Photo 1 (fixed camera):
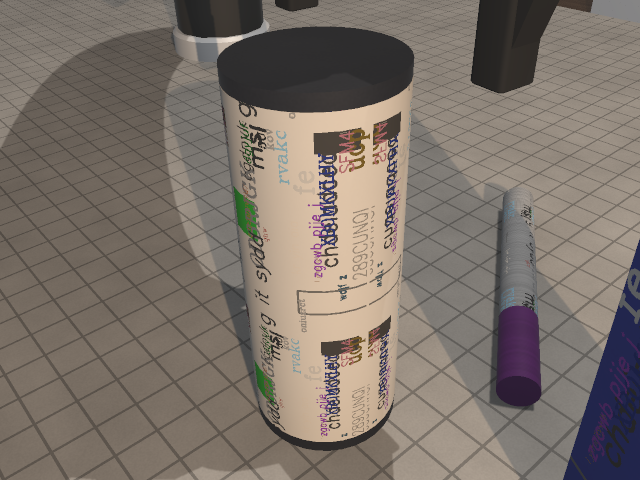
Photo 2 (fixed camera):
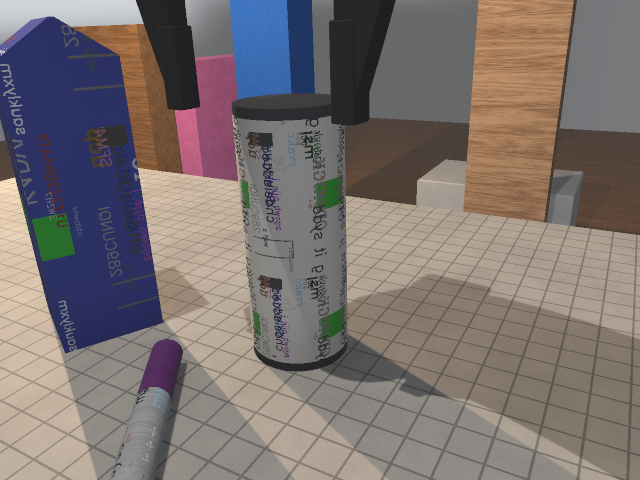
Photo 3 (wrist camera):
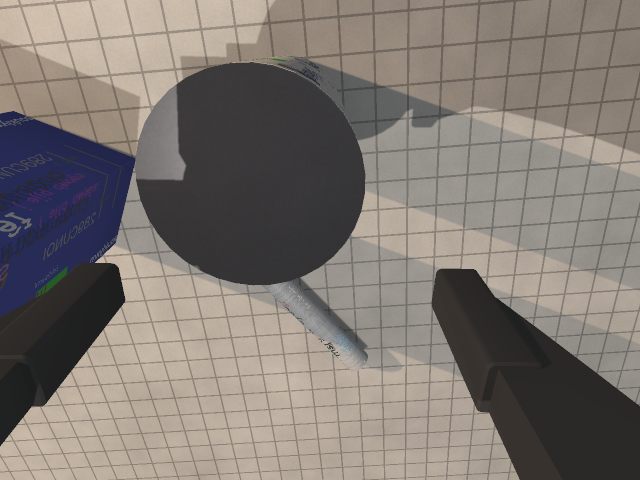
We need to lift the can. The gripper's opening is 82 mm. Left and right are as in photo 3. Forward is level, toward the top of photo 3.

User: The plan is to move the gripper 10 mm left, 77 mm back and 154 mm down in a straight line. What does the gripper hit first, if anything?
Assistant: The can
